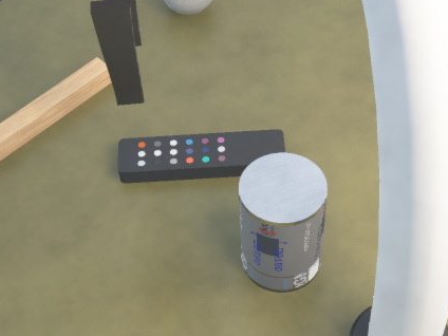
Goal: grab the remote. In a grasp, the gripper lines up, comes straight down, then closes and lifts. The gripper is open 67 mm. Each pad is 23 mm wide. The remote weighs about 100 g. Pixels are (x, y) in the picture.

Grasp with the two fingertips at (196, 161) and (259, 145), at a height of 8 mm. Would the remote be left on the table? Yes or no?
Yes
